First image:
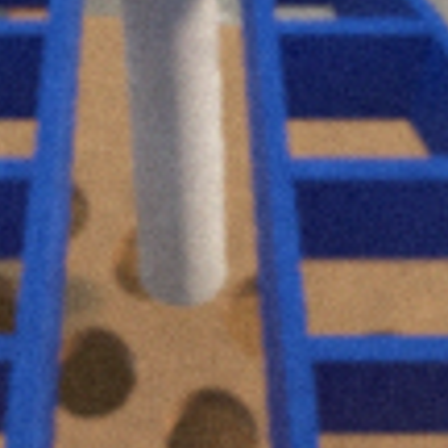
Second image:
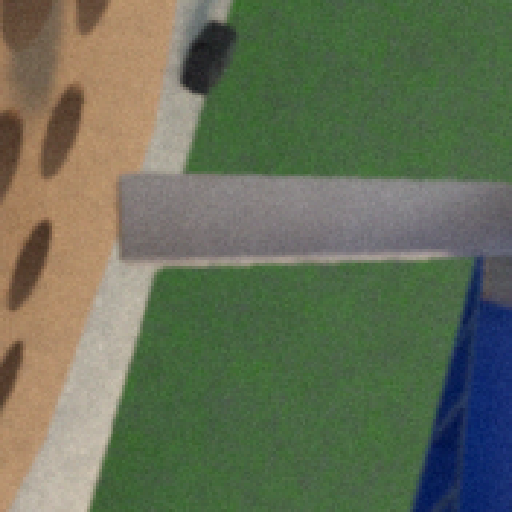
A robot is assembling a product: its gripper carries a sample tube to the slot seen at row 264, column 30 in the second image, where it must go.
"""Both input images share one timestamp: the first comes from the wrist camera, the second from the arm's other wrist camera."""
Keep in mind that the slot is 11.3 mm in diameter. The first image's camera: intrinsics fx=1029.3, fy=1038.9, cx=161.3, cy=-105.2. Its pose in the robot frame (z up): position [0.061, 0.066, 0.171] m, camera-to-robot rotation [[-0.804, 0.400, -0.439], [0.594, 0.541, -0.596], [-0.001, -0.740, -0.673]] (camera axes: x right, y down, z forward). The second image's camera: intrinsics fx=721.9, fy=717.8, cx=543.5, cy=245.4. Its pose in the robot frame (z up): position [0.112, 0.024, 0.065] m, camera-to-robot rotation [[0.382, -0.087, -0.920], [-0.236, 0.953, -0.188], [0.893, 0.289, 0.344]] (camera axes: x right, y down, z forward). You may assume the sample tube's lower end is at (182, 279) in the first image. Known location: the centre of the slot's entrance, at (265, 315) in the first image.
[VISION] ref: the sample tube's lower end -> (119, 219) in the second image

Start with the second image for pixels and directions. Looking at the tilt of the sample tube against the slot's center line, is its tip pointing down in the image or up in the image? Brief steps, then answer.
Tip at (119, 219)
30 mm back along its center line: (383, 219)
If it were straight, that would be at (386, 292)
The difference has a component of 73.5 px up in the image
At about 7.79 px/mm, that's 73.5 / 7.79 = 9.4 mm
Its tail end leans asin(9.4 / 30) = 18° that way, so its tip points down in the image
Final answer: Down
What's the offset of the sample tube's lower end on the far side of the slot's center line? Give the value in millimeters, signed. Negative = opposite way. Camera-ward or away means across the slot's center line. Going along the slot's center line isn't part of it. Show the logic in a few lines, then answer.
The second image: tip at (119, 219), slot at (30, 264)
The first image: tip at (182, 279), slot at (265, 315)
Let g be the gap along the axis, d the offset away from the second image's camera, and s the offset downward in the second image
s ≈ -7.3 mm
In the second image it looks 6.1 mm out along the axis: 0.97 g + 0.23 d + 0.01 s = 6.1
In the first image it looks -10.7 mm across the axis (right is positive): 0.64 d + 0.77 s = -10.7
Solving: g = 8.2 mm, d = -7.9 mm
Final answer: -7.9
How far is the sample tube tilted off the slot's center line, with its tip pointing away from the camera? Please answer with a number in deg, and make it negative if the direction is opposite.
-11
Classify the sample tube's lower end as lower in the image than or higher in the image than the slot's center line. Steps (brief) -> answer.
Tip at (119, 219), slot at (30, 264)
Gap along the axis ≈ 8.2 mm
Pushed straight in, it lands at (33, 196)
Its miss has a component of 67.1 px up in the image
Scale that way ≈ 9.25 px/mm
Offset = 67.1 / 9.25 = 7.3 mm
Final answer: Higher
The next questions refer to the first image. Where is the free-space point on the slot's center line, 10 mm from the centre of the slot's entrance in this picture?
(271, 277)
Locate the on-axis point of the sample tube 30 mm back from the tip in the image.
(172, 67)
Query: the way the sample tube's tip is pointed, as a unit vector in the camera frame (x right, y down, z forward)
[0.05, 0.93, 0.36]
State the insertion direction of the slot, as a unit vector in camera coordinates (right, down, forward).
[0.00, 0.74, 0.67]
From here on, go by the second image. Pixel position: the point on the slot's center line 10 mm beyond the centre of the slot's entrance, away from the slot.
(126, 288)
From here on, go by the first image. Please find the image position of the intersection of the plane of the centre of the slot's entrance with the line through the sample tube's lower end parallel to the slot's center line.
(182, 310)
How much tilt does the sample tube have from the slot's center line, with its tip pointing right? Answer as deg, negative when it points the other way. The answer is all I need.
5
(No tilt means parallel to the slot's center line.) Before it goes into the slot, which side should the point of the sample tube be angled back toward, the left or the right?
It should be angled back toward the left.
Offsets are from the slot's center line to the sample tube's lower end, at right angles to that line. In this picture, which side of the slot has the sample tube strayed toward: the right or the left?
It has strayed toward the left.
